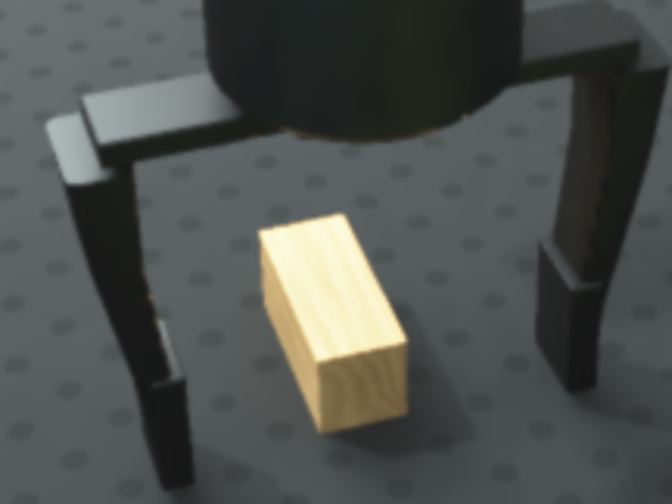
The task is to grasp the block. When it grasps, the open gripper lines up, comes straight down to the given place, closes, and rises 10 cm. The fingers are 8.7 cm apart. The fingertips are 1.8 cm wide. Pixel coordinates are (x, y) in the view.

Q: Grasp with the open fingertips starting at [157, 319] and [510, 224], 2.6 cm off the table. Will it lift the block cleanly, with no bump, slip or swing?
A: No
